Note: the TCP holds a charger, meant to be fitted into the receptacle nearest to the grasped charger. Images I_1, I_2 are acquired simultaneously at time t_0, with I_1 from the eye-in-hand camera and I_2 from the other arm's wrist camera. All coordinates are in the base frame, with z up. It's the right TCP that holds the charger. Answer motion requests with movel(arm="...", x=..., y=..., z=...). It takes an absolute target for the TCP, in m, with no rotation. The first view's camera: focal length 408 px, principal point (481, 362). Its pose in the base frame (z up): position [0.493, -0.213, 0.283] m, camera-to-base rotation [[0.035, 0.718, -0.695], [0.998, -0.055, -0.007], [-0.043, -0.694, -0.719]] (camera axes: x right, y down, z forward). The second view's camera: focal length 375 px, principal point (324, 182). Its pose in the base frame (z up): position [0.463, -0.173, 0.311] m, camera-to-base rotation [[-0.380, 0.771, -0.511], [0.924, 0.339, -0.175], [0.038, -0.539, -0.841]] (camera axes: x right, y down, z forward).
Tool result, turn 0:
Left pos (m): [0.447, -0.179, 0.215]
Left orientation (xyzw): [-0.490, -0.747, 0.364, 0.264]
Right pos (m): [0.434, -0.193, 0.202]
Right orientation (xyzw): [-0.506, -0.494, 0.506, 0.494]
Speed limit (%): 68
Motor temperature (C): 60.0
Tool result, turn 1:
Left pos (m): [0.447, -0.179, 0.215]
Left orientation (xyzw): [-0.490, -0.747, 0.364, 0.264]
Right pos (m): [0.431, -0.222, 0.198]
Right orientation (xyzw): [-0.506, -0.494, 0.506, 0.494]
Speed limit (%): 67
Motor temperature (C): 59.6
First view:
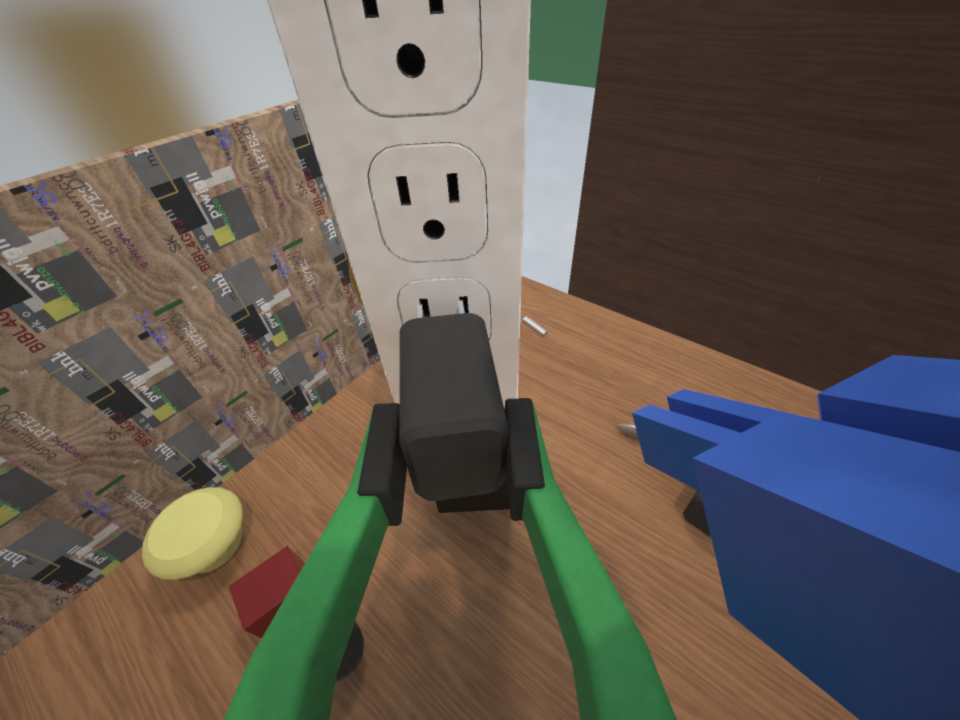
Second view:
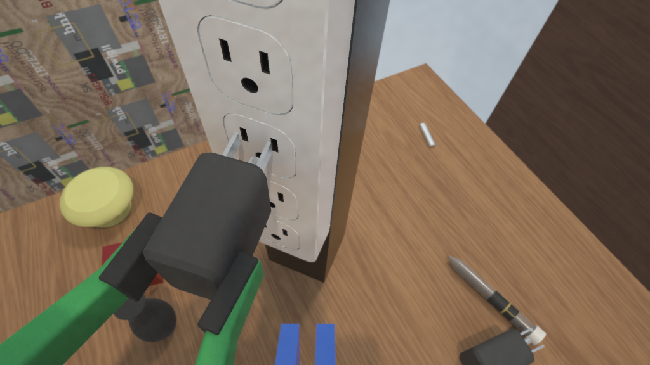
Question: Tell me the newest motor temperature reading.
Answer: 59.6 C
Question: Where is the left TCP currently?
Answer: [0.447, -0.179, 0.215]
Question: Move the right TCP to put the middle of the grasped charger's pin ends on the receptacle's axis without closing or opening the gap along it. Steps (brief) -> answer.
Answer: Now at [0.431, -0.222, 0.198]
Move by [0.000, 0.001, 0.000]
x: 0.431 + 0.000 = 0.431
y: -0.222 + 0.001 = -0.221
z: 0.198 + 0.000 = 0.198
Final answer: movel(arm="right", x=0.431, y=-0.221, z=0.198)
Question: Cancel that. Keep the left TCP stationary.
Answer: movel(arm="left", x=0.447, y=-0.179, z=0.215)
